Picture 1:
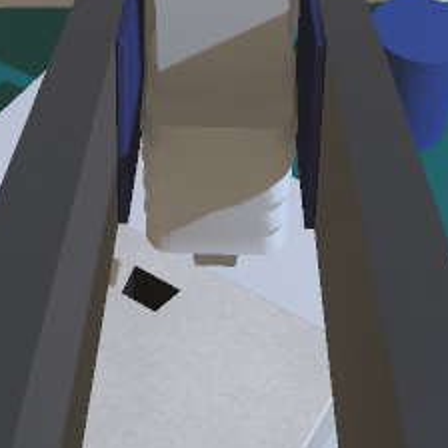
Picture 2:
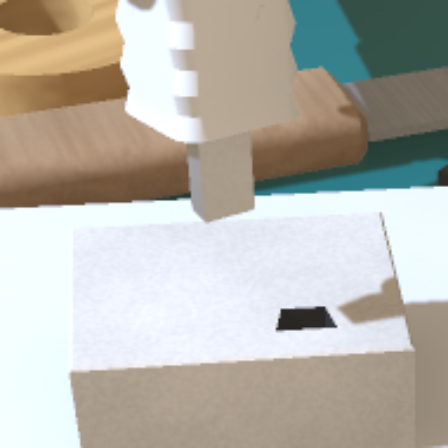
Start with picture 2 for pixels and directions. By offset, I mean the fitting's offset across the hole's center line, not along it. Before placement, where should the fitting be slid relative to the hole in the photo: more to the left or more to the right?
It should be slid more to the right.
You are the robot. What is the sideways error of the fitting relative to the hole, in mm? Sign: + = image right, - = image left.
-10.0 mm
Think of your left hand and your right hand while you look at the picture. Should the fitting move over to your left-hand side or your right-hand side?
It should move over to the right-hand side.
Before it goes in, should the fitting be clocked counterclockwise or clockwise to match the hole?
clockwise
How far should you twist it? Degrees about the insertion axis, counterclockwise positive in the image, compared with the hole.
-29.7
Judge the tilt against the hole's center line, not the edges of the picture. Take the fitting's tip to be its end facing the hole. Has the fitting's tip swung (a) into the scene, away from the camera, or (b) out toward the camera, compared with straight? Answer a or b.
b
